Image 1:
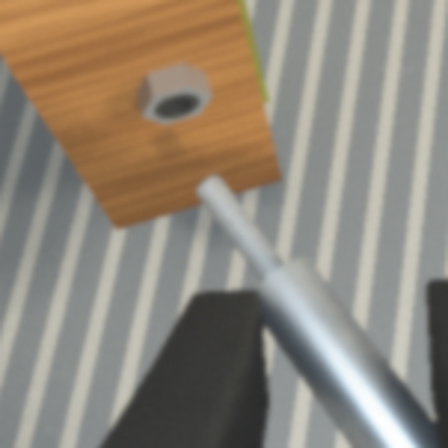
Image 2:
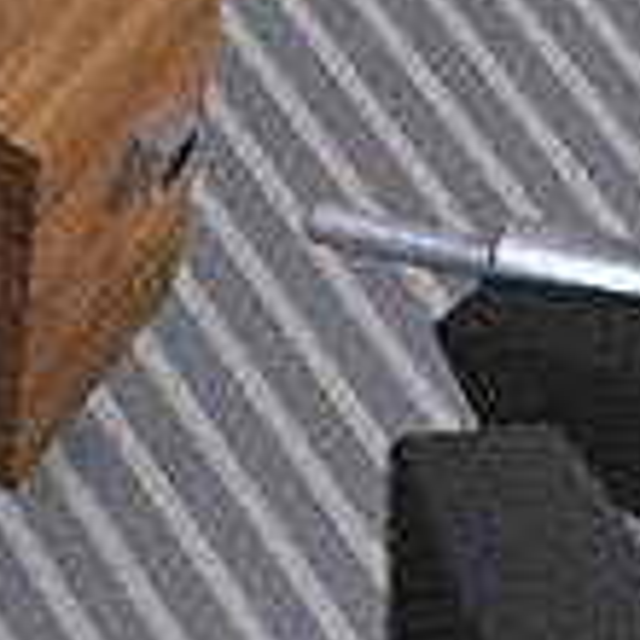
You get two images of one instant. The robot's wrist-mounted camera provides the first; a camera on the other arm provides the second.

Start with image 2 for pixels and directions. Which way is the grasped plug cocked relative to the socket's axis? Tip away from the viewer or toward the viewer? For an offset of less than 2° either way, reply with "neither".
toward
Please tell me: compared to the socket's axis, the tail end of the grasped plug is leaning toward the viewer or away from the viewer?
away
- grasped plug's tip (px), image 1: (206, 183)
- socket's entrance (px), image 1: (177, 106)
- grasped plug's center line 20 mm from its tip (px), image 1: (288, 294)
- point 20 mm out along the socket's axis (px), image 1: (210, 231)
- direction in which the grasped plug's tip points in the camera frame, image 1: [-0.58, -0.69, 0.43]
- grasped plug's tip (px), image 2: (306, 219)
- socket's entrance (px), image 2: (179, 161)
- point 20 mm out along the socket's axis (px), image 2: (358, 268)
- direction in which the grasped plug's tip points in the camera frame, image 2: [-0.96, -0.22, 0.18]
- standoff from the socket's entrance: 13 mm
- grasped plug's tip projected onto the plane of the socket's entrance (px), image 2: (186, 148)
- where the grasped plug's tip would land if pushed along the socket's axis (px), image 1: (184, 101)
